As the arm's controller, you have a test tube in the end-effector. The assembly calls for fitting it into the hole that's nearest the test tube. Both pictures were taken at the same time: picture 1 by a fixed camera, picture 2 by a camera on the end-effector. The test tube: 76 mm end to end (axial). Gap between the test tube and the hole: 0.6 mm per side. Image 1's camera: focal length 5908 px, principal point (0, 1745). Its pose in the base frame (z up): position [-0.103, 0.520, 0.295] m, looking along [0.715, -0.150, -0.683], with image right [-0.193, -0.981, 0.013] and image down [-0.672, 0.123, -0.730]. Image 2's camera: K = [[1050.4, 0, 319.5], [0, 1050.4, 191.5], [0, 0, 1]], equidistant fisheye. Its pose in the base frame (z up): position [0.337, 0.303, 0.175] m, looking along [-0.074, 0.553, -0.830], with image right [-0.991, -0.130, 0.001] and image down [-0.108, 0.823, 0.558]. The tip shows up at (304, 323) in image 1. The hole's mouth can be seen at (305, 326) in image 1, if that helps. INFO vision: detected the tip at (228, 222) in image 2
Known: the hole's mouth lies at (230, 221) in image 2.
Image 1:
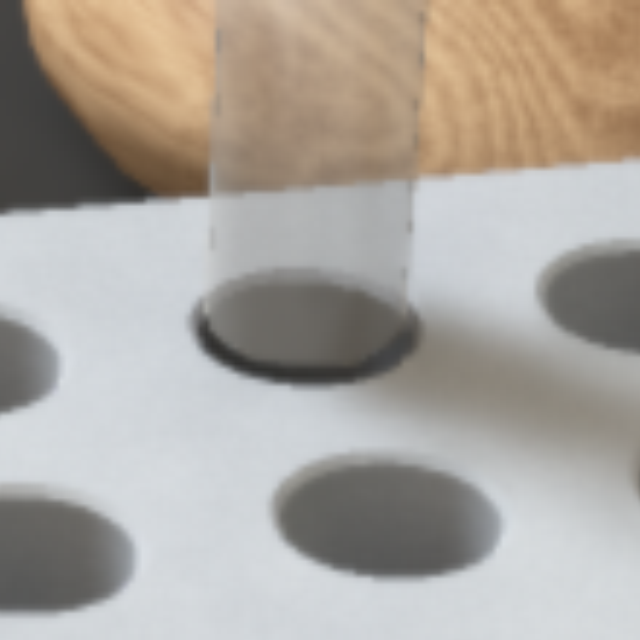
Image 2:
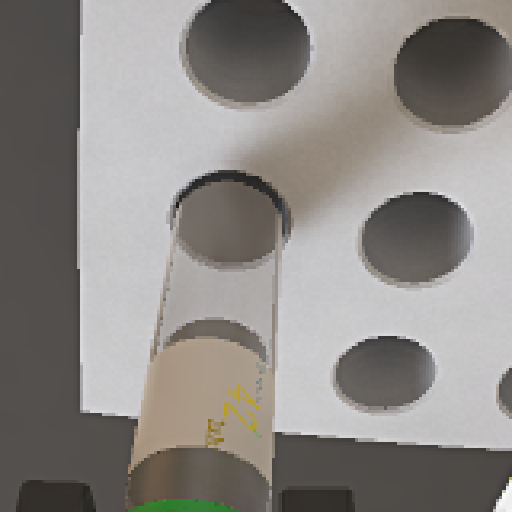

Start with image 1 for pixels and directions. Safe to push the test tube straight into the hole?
Yes. It's lined up and straight, so guide it straight in.

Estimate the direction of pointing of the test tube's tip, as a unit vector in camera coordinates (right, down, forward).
[-0.01, 0.73, 0.68]

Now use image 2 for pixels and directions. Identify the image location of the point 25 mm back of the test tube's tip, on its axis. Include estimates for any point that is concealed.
(217, 324)

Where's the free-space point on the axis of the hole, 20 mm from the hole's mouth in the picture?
(220, 301)

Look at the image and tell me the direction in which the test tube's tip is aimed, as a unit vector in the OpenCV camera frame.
[0.00, -0.56, 0.83]

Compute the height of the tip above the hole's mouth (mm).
0 mm

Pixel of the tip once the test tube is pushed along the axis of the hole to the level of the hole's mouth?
(228, 222)

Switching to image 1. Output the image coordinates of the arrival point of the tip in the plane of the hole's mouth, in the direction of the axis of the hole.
(304, 325)
